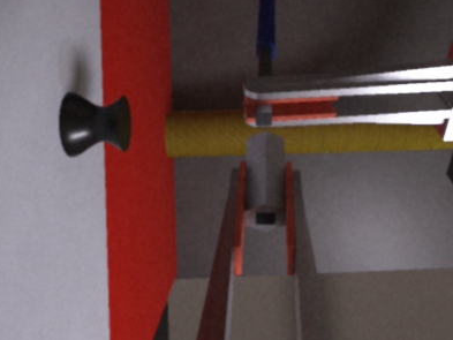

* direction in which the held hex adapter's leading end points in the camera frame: [-0.01, -0.70, 0.72]
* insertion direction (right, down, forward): [0.01, -0.57, 0.82]
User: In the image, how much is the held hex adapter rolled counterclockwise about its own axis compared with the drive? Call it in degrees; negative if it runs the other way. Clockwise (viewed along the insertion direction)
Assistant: 0
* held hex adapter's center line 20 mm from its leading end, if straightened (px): (264, 180)
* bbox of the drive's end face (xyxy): [255, 112, 272, 126]
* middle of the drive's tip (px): (263, 119)
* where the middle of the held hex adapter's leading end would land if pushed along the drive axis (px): (265, 127)
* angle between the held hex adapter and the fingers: 8 degrees
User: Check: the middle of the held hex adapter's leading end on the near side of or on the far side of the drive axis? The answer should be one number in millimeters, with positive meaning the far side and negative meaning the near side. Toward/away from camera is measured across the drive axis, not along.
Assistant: +3.9
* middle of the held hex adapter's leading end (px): (265, 144)
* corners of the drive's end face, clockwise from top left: (255, 112), (272, 112), (271, 126), (255, 125)
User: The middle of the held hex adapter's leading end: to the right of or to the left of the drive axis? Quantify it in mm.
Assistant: right, 0.9 mm
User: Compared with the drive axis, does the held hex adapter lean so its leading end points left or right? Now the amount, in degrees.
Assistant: left, 1 degree
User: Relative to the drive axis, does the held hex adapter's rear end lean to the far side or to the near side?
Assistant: far side
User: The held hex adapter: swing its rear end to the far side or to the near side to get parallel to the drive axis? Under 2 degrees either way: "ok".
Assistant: near side
